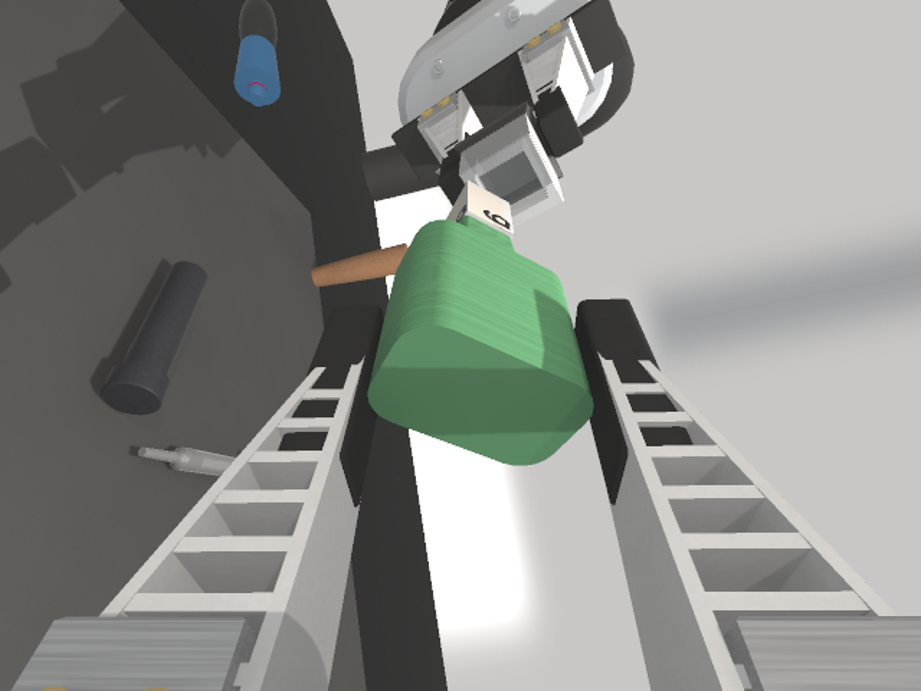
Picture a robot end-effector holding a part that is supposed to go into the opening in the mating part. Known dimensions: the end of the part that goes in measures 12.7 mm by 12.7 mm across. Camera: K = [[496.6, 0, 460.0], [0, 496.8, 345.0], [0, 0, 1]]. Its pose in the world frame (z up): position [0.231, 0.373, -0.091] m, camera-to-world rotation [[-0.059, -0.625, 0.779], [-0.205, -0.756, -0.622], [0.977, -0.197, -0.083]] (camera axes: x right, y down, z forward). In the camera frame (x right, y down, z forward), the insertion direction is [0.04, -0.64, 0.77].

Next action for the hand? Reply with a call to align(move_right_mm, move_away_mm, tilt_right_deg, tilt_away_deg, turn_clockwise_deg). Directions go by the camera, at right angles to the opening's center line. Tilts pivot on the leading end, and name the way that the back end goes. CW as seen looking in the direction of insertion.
align(9.6, -4.8, -2, 1, 30)

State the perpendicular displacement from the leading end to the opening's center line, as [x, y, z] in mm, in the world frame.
[-1.1, 3.4, 10.1]

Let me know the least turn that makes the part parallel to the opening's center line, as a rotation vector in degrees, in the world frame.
[0, -2, 1]

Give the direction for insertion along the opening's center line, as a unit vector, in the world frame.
[0.99, 0.00, 0.10]

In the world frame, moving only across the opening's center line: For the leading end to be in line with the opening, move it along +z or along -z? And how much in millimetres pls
+z, 10.1 mm

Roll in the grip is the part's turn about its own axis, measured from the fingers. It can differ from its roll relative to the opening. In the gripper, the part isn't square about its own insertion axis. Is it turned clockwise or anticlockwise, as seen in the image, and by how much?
clockwise, 31°

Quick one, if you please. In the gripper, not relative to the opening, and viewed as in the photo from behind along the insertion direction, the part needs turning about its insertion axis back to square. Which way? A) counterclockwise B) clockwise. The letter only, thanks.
A

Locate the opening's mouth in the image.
(512, 188)

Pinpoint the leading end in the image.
(476, 210)

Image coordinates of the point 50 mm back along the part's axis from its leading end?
(479, 318)

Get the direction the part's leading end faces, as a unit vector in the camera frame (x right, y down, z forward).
[0.02, -0.63, 0.78]

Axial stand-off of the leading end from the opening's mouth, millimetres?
2.2 mm

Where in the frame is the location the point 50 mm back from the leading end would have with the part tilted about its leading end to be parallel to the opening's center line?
(472, 322)

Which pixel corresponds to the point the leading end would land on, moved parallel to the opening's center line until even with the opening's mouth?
(477, 207)
